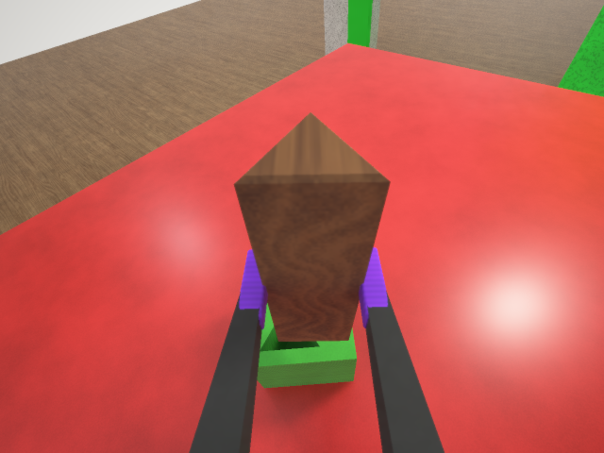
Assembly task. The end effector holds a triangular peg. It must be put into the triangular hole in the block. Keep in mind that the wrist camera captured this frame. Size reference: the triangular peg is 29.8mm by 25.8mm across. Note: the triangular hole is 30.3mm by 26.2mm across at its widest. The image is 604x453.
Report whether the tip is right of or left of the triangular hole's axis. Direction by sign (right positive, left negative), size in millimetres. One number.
12.1
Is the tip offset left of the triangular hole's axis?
no
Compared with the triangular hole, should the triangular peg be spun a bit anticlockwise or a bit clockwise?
anticlockwise
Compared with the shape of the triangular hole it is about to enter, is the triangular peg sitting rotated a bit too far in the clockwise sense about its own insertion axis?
Yes
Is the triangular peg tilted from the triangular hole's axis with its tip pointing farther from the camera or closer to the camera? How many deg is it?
farther, 1°
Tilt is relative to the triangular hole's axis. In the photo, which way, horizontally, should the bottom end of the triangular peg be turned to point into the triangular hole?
Right
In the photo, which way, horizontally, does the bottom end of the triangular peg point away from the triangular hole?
Left
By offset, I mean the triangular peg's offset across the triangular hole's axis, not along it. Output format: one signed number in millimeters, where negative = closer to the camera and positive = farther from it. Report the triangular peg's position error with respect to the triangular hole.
-8.0
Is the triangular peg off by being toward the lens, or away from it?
Toward the lens, 8.0 mm.
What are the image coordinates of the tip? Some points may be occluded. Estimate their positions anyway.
[313, 322]
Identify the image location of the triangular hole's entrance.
[289, 331]
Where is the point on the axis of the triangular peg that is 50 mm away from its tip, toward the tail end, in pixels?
[312, 261]
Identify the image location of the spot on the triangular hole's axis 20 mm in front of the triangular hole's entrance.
[283, 315]
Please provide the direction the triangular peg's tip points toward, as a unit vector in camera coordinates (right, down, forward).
[0.02, 0.64, 0.77]
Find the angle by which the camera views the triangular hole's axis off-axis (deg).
22°
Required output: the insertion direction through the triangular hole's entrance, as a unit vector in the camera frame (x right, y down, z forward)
[0.08, 0.65, 0.76]
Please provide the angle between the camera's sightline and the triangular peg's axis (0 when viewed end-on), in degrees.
21°
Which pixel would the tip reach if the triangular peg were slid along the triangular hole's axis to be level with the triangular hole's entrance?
[316, 339]
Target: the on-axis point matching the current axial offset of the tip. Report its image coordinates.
[283, 313]
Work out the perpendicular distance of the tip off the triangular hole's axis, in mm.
14.4 mm
